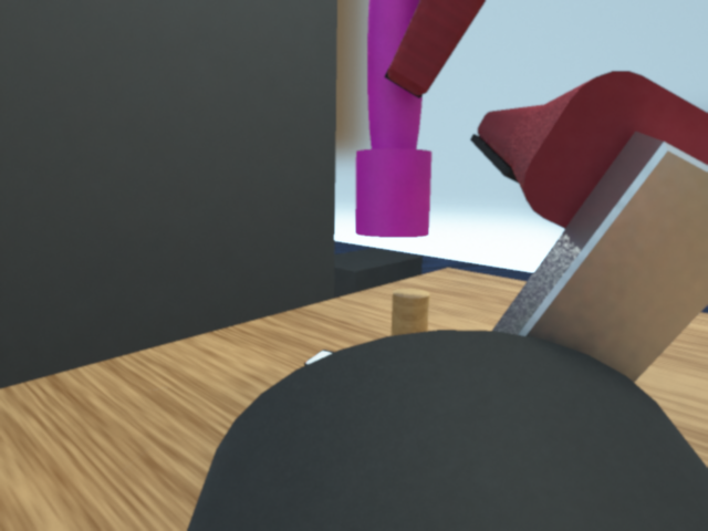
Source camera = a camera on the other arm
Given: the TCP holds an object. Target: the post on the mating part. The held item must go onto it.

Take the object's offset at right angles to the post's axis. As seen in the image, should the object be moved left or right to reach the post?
Right
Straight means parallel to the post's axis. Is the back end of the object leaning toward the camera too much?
No
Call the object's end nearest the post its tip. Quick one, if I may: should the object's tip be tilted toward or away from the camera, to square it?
Away
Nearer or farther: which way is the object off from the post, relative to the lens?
Nearer
